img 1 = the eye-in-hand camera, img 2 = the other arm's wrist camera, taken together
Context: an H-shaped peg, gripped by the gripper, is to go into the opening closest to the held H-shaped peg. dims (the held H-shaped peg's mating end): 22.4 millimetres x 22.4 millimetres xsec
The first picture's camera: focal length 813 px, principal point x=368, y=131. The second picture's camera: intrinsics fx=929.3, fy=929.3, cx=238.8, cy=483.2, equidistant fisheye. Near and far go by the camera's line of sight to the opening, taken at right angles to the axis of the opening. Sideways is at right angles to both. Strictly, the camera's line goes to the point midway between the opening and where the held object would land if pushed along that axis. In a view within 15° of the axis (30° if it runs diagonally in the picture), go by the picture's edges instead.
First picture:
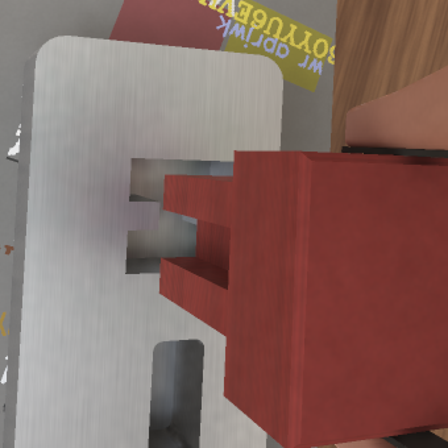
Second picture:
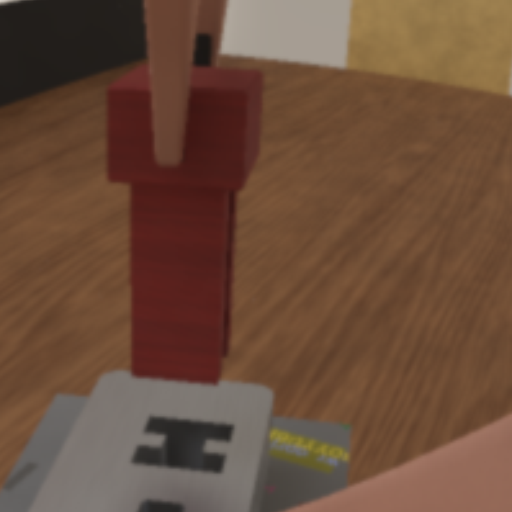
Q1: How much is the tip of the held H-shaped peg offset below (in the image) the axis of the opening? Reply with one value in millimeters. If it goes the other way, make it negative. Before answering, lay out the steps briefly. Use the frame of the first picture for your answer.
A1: Tip at x=219, y=233, opening at x=185, y=216
Gap along the axis ≈ 26.4 mm
Pushed straight in, it lands at x=183, y=220
Its miss has a component of 4.8 px toward the bottom of the picture
Scale that way ≈ 4.52 px/mm
Offset = 4.8 / 4.52 = 1.1 mm
So: 1.1

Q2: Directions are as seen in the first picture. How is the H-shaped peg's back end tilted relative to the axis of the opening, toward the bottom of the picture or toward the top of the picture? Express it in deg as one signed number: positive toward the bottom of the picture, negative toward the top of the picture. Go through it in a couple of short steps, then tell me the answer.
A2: Tip at x=219, y=233
50 mm back along its center line: x=328, y=265
If it were straight, that would be at x=327, y=271
The difference has a component of 5.8 px toward the top of the picture
At about 7.18 px/mm, that's 5.8 / 7.18 = 0.8 mm
Its back end leans asin(0.8 / 50) = 1° that way, so its tip points toward the bottom of the picture
So: -1
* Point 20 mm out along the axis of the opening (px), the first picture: x=212, y=225
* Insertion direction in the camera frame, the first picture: [-0.47, 0.00, 0.88]
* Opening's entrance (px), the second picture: x=184, y=443
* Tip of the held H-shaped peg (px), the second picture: x=182, y=361
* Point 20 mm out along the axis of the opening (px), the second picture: x=184, y=381
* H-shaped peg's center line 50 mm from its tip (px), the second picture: x=186, y=179
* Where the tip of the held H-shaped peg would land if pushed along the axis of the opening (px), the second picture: x=181, y=444
